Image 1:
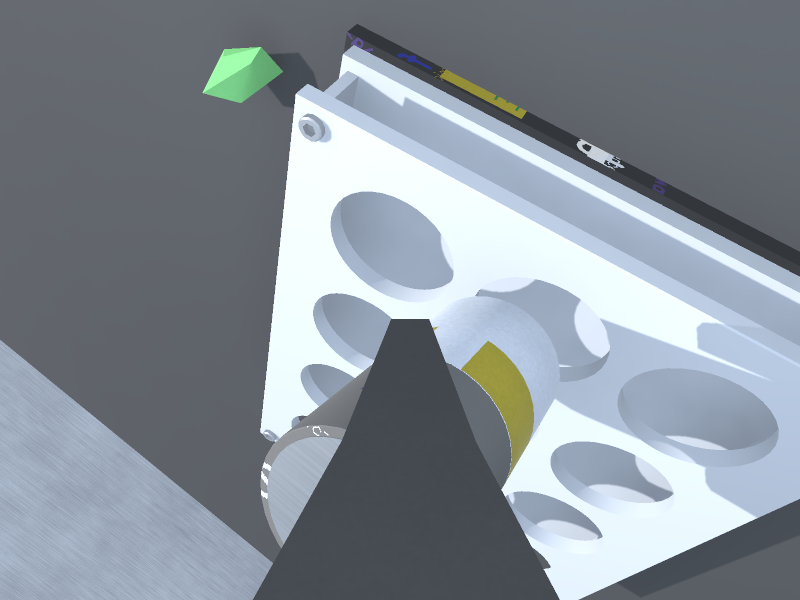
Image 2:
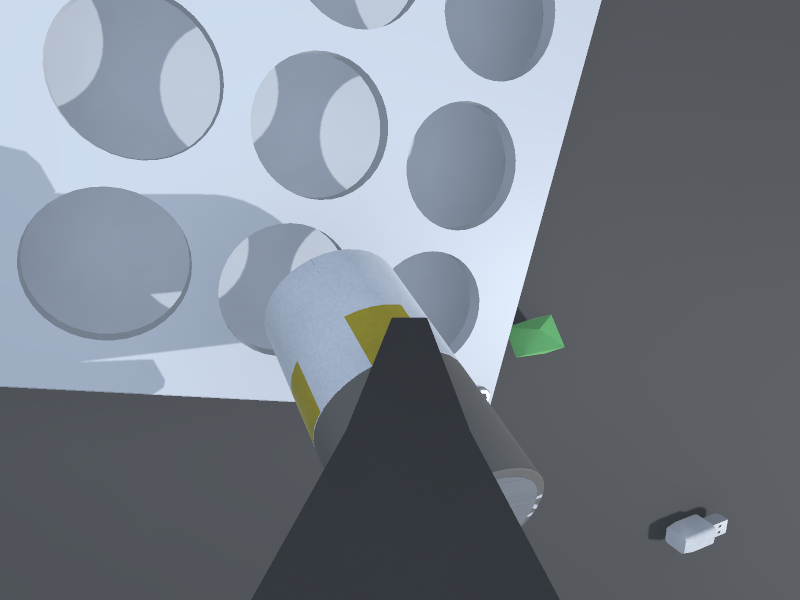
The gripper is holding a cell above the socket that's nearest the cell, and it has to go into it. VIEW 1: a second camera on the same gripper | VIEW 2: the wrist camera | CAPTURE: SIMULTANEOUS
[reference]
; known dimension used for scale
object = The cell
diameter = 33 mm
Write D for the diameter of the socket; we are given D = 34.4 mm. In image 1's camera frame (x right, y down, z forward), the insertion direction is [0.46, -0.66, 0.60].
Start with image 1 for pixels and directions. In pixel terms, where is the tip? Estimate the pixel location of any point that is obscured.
(488, 364)
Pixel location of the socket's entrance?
(536, 332)
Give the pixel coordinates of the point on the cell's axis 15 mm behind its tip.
(463, 392)
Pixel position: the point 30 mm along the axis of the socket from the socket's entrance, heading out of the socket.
(490, 430)
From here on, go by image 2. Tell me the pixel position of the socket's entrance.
(288, 291)
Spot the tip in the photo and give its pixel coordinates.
(333, 306)
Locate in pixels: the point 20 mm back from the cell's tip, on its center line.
(366, 365)
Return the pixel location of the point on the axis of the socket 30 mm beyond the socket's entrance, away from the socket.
(326, 326)
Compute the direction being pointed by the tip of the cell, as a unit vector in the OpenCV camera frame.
[-0.43, -0.62, 0.66]
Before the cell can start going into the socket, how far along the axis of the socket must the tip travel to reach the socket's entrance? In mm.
14.7 mm
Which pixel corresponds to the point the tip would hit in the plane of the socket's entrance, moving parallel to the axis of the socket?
(314, 291)
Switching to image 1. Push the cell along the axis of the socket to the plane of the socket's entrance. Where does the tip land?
(510, 320)
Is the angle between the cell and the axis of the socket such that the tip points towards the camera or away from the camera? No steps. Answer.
Away
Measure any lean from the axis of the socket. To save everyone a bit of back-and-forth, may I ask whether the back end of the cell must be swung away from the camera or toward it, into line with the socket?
Away
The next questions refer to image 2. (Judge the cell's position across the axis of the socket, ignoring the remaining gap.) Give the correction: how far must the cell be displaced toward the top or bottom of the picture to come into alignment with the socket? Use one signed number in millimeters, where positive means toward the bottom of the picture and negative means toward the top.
-0.9 mm
